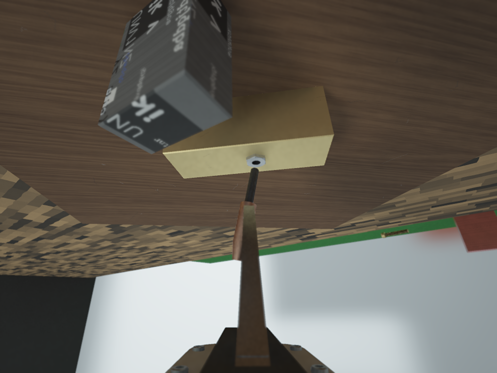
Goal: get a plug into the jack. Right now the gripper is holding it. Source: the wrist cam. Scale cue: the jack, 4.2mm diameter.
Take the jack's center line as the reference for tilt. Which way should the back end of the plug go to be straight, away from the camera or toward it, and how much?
Toward the camera, 3 degrees.
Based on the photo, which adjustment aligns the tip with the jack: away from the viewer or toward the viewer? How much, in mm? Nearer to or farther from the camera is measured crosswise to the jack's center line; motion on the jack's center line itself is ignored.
Toward, 2 mm
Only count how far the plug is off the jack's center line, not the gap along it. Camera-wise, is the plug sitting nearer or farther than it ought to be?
farther
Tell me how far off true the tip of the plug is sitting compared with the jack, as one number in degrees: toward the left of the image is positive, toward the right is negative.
-13°
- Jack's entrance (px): (256, 162)
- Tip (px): (255, 168)
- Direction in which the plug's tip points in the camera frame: [0.18, -0.92, 0.35]
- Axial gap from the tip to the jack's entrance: 2 mm
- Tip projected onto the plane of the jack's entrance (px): (254, 164)
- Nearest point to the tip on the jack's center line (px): (256, 166)
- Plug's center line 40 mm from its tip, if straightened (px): (259, 253)
